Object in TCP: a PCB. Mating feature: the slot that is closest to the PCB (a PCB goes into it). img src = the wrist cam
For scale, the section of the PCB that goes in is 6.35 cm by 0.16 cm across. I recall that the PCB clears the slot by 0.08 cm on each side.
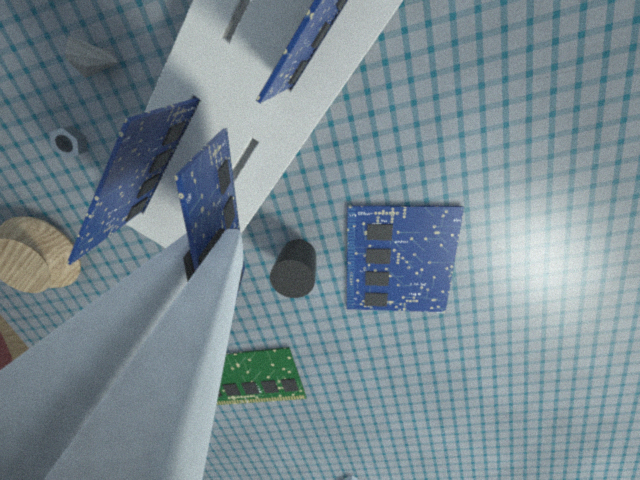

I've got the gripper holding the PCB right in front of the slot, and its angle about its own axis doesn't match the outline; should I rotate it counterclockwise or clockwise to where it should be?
Rotate it 36° clockwise.

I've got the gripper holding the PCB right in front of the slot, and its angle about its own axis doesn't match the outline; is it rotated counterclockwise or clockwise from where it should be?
It's rotated 36° counterclockwise from where it should be.

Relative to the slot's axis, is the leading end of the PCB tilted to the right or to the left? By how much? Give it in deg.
7° left

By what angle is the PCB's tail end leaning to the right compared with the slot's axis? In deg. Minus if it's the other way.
7

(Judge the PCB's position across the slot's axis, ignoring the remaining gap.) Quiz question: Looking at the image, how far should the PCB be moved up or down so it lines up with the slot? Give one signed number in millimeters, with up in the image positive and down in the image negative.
-2.7 mm

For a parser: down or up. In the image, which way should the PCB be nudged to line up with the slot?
down
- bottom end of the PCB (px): (235, 205)
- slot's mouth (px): (220, 196)
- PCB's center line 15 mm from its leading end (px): (228, 221)
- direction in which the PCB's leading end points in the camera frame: [-0.03, -0.48, 0.87]

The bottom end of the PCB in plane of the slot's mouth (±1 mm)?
no
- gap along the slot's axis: 16.9 mm
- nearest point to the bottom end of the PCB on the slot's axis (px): (206, 210)
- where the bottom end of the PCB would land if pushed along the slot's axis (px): (246, 191)
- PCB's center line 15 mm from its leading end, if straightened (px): (223, 220)
